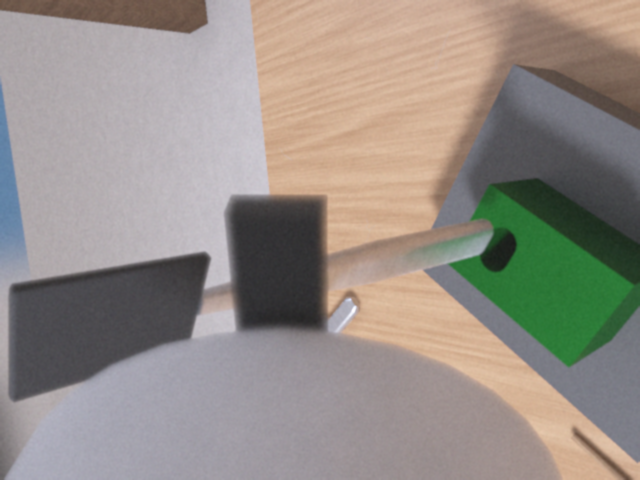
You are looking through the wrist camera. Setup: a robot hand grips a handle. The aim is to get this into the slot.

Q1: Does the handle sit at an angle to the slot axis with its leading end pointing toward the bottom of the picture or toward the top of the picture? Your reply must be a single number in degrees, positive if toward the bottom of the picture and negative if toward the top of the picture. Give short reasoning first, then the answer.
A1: Leading end at (485,235)
50 mm back along its center line: (400,255)
If it were straight, that would be at (400,255)
The difference has a component of 0.0 px toward the top of the picture
At about 3.05 px/mm, that's 0.0 / 3.05 = 0.0 mm
Its tail end leans asin(0.0 / 50) = 0° that way
=> 0

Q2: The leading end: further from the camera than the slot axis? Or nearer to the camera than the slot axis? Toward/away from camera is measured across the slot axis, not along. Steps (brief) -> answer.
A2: Leading end at (485,235), slot at (497,249)
Gap along the axis ≈ 15.3 mm
Pushed straight in, it lands at (506,230)
Its miss has a component of 13.3 px nearer to the camera
Scale that way ≈ 2.16 px/mm
Offset = 13.3 / 2.16 = 6.2 mm
=> nearer

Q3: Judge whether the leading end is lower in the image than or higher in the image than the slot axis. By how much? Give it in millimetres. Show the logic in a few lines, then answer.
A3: Leading end at (485,235), slot at (497,249)
Gap along the axis ≈ 15.3 mm
Pushed straight in, it lands at (506,230)
Its miss has a component of 16.6 px toward the top of the picture
Scale that way ≈ 2.44 px/mm
Offset = 16.6 / 2.44 = 6.8 mm
=> higher, 6.8 mm

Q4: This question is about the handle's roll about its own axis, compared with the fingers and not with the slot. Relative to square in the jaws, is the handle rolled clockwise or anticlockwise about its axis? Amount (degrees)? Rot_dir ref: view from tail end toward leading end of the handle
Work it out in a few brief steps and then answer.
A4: Across its leading end, its midline runs from (480,231) to (490,239)
Square in the fingers, that would run from (479,233) to (490,237)
So it's rolled about 16° clockwise
=> clockwise, 16°
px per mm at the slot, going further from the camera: 2.1
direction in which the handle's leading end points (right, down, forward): [0.74, -0.14, 0.66]
